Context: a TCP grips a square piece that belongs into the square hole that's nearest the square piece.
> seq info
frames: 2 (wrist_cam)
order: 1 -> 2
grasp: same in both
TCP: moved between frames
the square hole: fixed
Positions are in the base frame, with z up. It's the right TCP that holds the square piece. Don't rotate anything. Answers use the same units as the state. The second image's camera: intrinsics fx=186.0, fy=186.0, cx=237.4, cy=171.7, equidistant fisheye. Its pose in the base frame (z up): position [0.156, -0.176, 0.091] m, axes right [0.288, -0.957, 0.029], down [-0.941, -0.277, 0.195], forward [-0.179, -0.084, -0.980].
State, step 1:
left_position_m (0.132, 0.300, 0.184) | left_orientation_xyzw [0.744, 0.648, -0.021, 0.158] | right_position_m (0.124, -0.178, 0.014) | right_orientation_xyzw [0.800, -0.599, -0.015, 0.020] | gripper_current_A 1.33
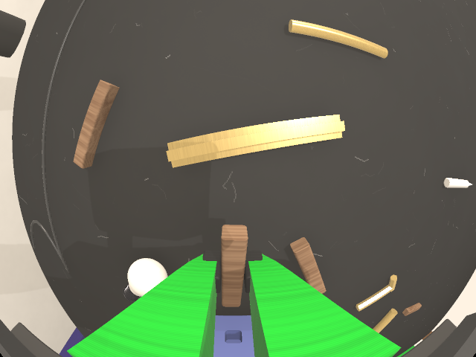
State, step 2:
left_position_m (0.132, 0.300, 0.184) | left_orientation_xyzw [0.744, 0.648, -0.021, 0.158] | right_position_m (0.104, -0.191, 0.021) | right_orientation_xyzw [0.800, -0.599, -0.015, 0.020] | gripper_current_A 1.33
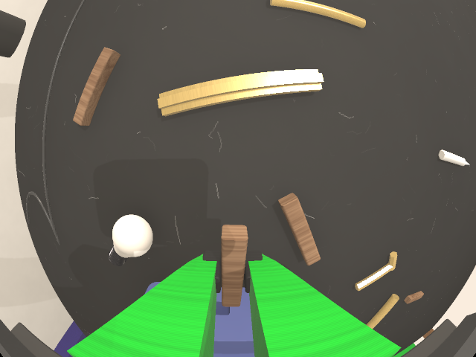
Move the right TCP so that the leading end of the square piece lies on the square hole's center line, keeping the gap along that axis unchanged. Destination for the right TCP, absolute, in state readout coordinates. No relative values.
(0.102, -0.185, 0.016)
